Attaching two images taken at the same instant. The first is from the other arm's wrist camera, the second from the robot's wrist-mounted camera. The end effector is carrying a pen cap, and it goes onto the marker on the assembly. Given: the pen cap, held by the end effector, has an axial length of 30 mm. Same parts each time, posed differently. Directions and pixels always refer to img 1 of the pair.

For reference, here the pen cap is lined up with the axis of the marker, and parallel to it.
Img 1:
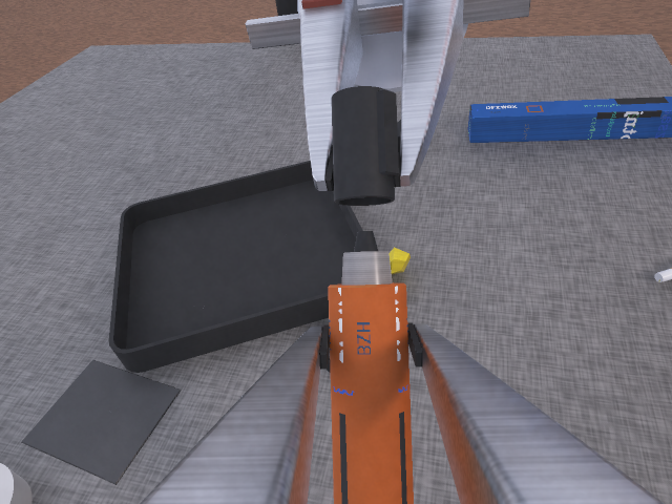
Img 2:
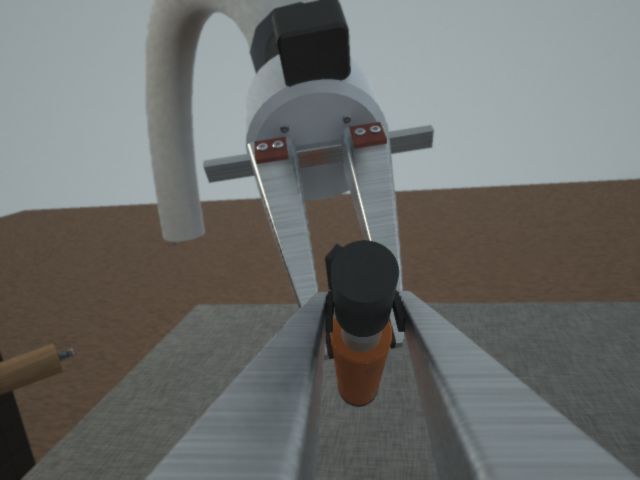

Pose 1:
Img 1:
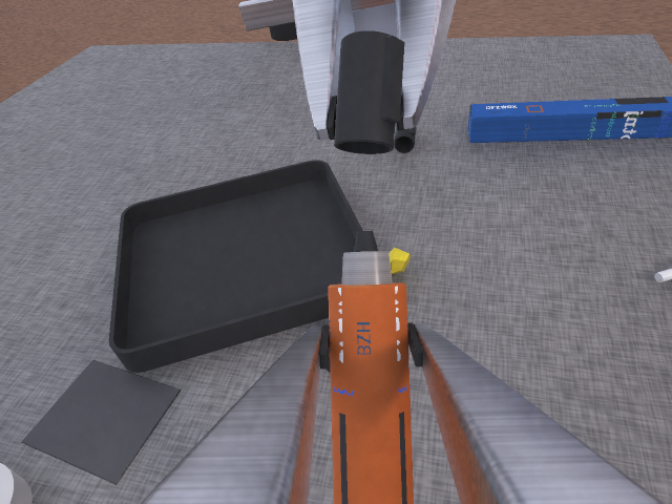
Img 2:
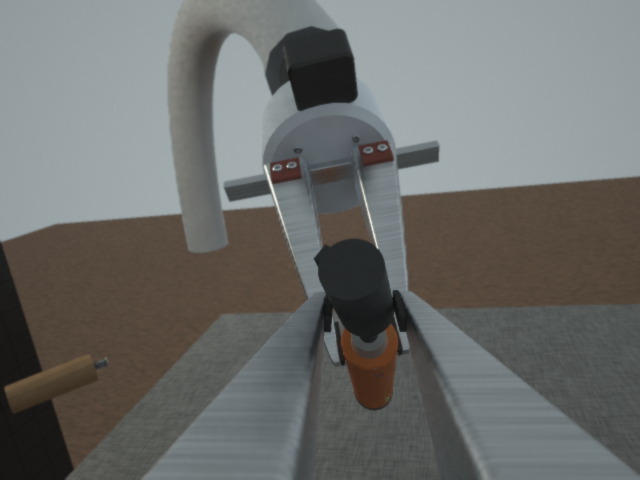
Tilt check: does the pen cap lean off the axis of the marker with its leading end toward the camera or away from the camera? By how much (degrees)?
away, 1.8°

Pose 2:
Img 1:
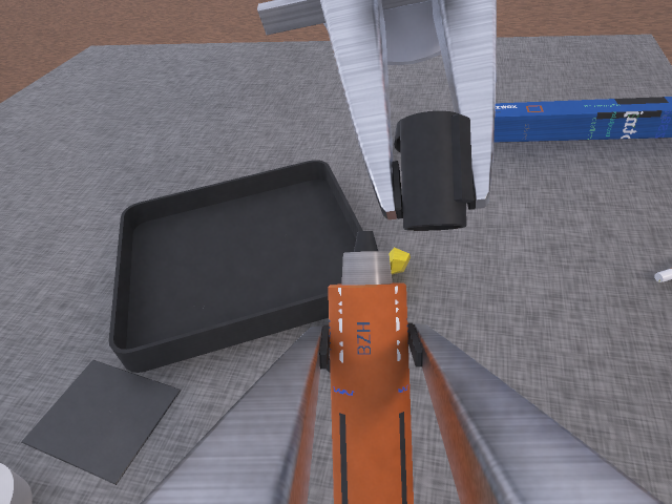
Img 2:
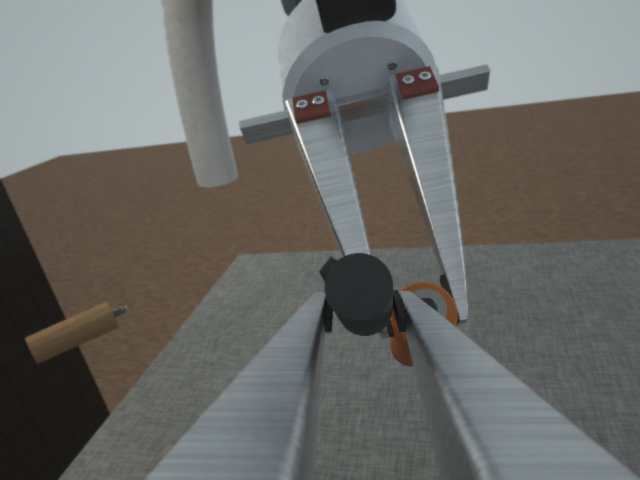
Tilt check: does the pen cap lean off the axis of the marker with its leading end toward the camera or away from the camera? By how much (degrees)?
0.0°
